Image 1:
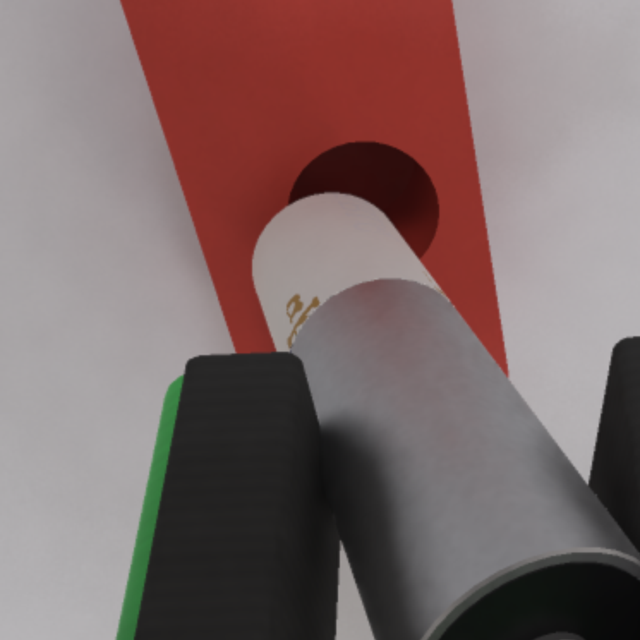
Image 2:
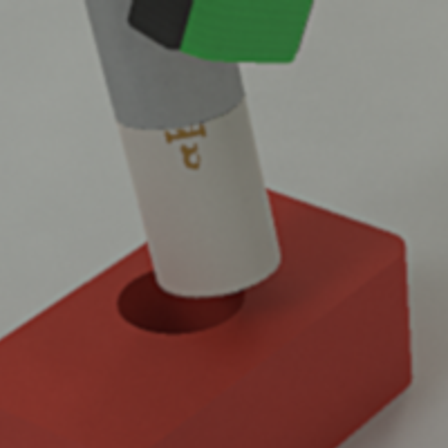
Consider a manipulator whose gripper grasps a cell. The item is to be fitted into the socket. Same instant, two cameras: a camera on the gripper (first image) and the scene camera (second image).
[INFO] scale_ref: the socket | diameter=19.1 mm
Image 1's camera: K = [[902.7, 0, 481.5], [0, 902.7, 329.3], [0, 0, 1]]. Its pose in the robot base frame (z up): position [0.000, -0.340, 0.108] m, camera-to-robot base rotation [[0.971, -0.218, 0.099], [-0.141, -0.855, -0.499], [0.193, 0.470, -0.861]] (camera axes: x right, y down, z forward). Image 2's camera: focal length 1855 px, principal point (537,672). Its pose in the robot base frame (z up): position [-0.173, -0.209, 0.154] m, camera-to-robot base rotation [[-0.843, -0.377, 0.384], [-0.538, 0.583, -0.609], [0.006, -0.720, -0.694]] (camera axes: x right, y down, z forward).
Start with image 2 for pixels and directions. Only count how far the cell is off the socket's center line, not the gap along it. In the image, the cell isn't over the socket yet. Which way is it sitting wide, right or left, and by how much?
Right, 6 mm

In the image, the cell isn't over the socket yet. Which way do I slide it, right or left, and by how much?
Left, 6 mm

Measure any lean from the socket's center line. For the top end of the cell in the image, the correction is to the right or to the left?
right

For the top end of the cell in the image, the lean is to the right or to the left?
left

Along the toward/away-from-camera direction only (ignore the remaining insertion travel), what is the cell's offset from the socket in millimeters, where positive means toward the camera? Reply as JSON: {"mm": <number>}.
{"mm": 2}

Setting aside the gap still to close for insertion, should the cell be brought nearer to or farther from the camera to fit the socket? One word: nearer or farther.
farther

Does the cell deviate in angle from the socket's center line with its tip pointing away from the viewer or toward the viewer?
toward
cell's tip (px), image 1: (328,263)
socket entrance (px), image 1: (364,215)
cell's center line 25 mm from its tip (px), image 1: (380,362)
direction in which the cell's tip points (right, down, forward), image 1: [-0.35, -0.45, 0.82]
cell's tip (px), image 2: (219,269)
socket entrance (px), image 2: (181,298)
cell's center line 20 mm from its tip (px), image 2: (188,139)
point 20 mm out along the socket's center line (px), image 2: (163,177)
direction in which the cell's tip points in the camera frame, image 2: [0.11, 0.78, 0.61]
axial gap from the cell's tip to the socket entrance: 5 mm
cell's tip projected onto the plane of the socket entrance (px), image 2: (223,300)
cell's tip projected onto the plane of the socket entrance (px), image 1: (326,246)

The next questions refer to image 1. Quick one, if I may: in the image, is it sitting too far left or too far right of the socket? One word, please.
left
